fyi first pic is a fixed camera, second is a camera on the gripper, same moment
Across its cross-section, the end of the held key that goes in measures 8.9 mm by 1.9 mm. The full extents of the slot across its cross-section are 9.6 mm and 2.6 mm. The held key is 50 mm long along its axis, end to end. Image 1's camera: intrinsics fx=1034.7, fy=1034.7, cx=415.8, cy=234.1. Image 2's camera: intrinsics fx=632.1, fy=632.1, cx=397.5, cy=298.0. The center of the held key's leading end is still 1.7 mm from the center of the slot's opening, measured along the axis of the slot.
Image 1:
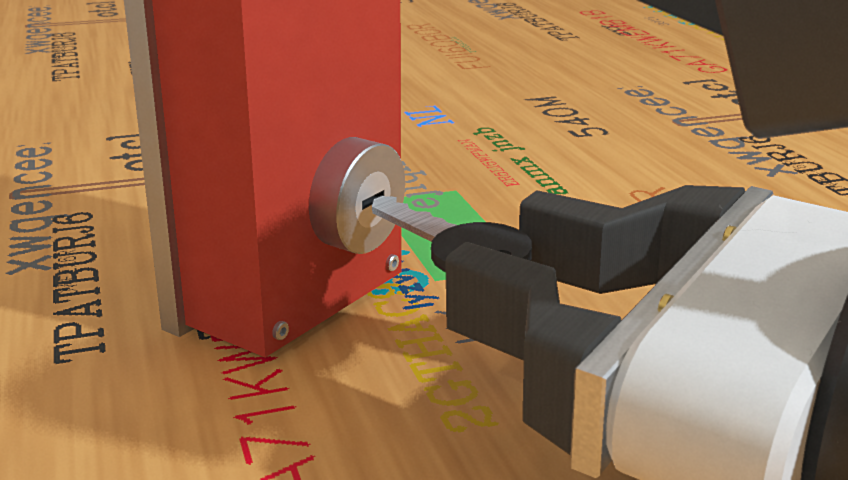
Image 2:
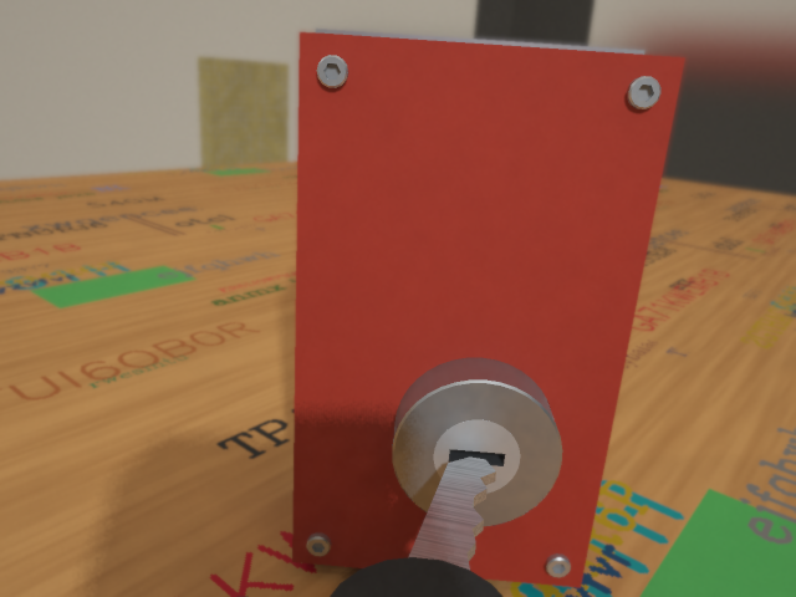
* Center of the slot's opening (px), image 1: (373, 199)
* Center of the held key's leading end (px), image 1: (378, 201)
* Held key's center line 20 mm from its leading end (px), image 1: (429, 225)
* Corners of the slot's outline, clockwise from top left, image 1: (361, 201), (384, 189), (384, 198), (362, 210)
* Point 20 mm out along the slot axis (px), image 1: (436, 217)
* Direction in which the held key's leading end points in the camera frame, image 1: [-0.65, -0.32, 0.69]
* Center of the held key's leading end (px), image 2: (477, 463)
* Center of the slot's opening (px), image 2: (476, 457)
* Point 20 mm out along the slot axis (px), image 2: (486, 535)
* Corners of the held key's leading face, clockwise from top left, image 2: (469, 456), (485, 459), (484, 469), (469, 466)
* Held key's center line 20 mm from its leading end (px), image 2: (452, 537)
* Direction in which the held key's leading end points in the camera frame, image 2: [0.29, -0.29, 0.91]
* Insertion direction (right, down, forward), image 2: [0.05, -0.32, 0.95]
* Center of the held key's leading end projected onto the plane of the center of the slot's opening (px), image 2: (476, 457)
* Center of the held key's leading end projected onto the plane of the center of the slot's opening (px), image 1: (373, 199)
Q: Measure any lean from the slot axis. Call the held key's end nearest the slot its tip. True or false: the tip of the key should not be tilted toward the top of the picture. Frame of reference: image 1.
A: True
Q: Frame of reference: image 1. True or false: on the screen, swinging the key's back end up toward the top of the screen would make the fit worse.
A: False
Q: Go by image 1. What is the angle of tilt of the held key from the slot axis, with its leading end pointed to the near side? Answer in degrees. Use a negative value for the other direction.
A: -13
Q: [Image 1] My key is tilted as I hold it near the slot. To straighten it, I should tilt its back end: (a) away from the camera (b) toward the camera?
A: a
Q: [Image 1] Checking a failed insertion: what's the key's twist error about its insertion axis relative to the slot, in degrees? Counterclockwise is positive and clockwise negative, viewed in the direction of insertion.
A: 3°
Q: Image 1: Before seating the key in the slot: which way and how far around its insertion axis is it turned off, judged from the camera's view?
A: counterclockwise 3°
